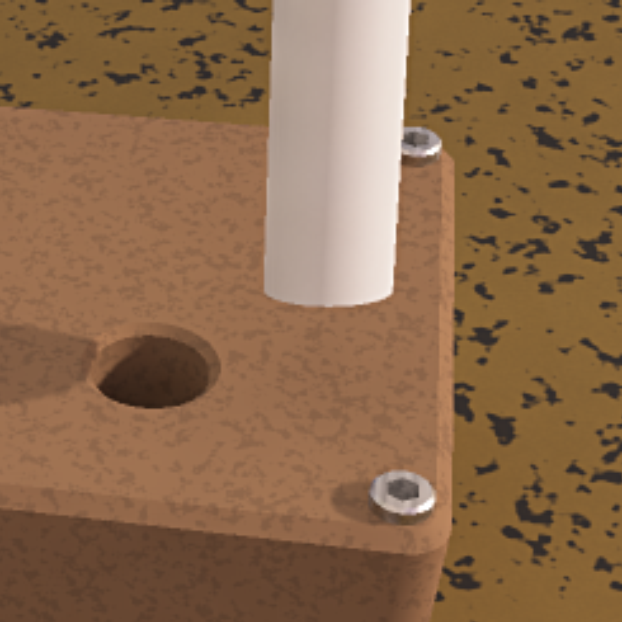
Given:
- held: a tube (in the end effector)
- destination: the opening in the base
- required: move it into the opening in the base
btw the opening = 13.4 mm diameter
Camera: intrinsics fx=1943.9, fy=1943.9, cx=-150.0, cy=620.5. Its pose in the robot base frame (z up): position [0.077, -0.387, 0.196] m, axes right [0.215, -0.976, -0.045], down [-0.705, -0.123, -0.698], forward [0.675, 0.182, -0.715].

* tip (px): [327, 289]
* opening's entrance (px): [150, 364]
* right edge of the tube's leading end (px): [392, 289]
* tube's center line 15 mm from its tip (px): [334, 145]
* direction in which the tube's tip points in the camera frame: [0.06, 0.91, 0.42]
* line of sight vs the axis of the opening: 52 degrees
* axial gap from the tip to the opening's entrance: 13.5 mm
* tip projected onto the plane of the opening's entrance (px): [311, 389]

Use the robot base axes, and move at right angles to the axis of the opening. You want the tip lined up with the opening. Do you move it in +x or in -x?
+x

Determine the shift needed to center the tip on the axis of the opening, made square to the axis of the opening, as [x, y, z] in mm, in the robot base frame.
[1.7, 17.9, 0.0]

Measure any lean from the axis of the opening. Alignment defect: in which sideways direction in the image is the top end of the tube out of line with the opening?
Left

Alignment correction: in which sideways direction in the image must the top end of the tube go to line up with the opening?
Right

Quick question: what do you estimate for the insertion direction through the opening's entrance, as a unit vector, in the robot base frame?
[0.00, 0.00, -1.00]

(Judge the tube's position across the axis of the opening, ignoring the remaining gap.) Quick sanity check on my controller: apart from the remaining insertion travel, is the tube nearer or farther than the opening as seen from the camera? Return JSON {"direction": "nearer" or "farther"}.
{"direction": "nearer"}

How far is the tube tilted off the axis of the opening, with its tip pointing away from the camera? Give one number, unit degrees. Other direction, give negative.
-20

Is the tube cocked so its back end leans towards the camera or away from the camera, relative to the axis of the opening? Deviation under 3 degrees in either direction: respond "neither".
away
